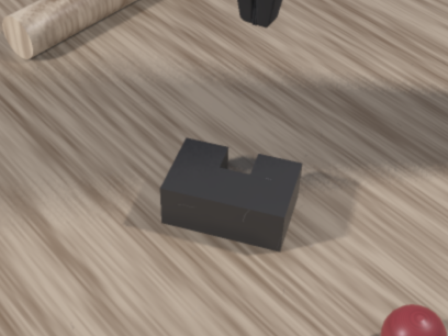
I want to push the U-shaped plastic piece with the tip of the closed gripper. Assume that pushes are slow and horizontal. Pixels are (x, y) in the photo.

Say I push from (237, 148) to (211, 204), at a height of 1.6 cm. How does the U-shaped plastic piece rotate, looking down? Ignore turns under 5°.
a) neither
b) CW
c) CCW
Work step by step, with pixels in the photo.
In the photo, it goes mostly down.
The center of mass is at (231, 195).
The push's line passes left of the center of mass.
Pushing down, left of the center of mass, turns it counterclockwise.
Answer: c
